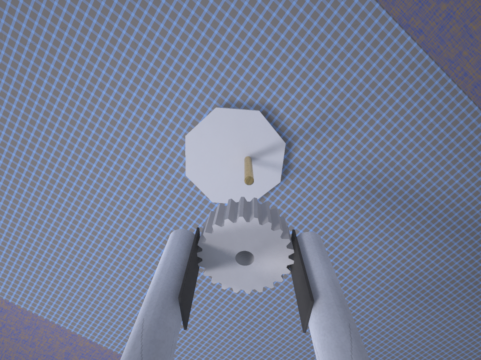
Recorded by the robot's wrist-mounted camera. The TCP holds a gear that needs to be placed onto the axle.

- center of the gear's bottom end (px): [245, 234]
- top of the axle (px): [249, 181]
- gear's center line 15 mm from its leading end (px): [245, 254]
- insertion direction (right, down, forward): [0.01, -0.34, 0.94]
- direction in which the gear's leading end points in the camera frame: [0.05, -0.40, 0.91]
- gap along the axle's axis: 78.7 mm
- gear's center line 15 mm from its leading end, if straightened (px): [246, 252]
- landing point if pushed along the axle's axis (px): [245, 181]
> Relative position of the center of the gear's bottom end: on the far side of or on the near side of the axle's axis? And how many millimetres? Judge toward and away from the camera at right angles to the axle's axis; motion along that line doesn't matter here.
near side, 0.2 mm
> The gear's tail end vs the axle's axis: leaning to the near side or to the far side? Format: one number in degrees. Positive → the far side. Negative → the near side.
+3.6
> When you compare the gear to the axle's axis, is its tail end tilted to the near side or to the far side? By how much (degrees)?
far side, 3.6°
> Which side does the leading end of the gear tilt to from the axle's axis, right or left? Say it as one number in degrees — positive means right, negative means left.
+1.9
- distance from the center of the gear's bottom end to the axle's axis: 3.3 mm
